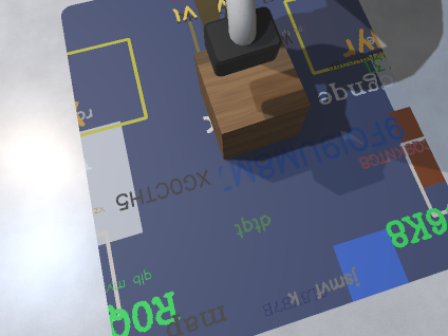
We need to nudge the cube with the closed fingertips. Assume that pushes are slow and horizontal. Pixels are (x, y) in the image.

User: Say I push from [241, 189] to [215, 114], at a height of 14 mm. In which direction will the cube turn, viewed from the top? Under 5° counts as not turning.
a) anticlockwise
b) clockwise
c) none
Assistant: b

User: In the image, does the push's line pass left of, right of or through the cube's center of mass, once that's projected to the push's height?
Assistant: Left of it

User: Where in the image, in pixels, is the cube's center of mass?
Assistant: [249, 96]

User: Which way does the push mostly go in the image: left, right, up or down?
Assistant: up
